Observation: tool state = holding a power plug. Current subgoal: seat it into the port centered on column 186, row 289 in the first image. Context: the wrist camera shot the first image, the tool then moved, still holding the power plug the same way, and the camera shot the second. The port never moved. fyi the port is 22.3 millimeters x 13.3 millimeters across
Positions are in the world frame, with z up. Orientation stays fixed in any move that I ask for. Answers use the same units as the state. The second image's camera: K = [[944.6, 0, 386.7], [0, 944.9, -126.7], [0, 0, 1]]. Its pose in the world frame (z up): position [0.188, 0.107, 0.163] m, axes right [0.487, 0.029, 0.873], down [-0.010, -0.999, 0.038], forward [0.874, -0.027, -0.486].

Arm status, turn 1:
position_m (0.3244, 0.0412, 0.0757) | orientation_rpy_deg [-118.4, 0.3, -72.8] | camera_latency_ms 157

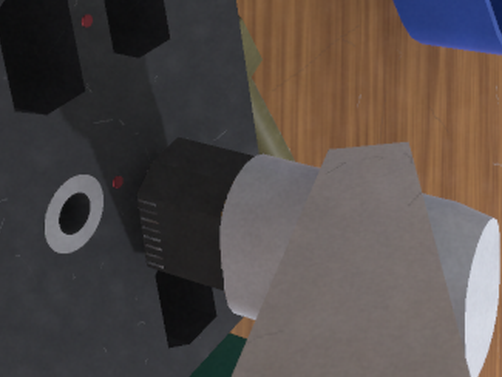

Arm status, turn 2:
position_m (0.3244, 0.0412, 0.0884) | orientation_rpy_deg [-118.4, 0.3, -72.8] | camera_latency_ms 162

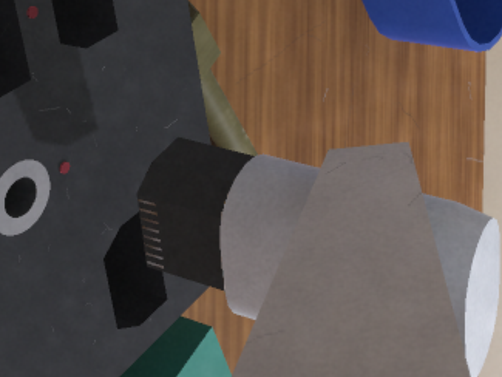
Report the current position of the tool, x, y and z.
(0.3244, 0.0412, 0.0884)
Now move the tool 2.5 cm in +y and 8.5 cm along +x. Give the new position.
(0.4094, 0.0662, 0.0884)
